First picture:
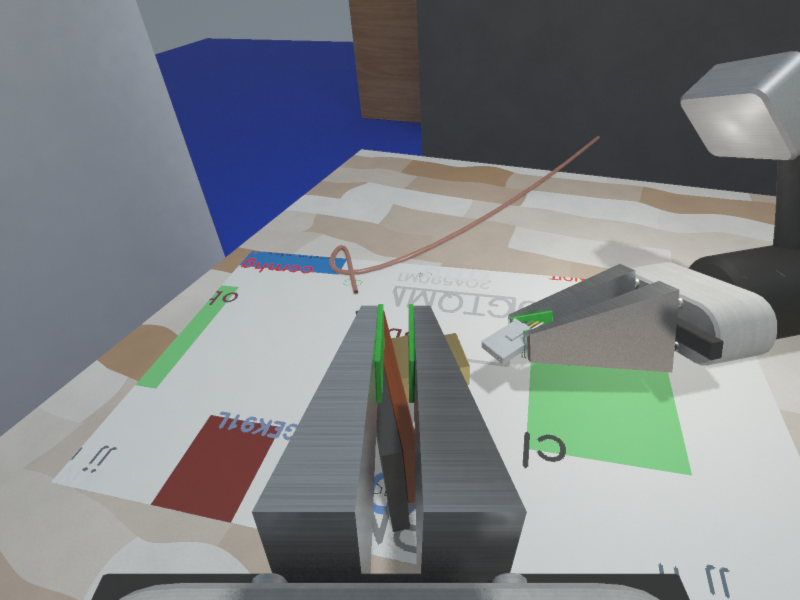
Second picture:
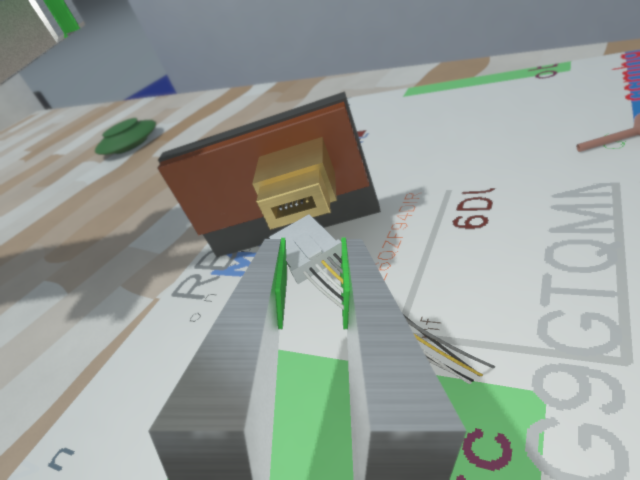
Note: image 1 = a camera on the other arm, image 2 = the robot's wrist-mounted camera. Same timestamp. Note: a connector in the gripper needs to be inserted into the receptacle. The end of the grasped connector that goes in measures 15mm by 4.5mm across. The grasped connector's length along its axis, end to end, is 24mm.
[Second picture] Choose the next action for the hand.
Swing the connector's rear end 21.3° to the left and 12.9° away from the viewer, pivoting on its tip. Then guide it straight in.
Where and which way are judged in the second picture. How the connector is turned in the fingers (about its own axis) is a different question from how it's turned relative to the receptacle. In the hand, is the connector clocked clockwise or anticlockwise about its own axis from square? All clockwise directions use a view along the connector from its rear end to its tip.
anticlockwise
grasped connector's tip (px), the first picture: (491, 352)
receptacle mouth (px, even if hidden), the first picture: (463, 358)
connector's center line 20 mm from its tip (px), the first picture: (521, 334)
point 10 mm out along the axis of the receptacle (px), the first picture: (483, 354)
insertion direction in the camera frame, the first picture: [-0.98, 0.16, -0.11]
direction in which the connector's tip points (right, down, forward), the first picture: [-0.81, 0.43, -0.40]
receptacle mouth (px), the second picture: (293, 207)
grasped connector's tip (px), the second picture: (291, 230)
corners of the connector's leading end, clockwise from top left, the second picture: (268, 236), (308, 213), (313, 224), (274, 247)
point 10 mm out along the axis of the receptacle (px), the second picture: (292, 223)
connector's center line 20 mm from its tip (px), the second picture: (314, 257)
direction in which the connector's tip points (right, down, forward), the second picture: [-0.38, -0.41, 0.83]
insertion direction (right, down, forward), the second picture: [0.00, -0.59, 0.80]
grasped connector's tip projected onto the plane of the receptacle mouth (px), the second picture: (293, 207)
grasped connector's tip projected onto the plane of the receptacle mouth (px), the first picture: (463, 358)
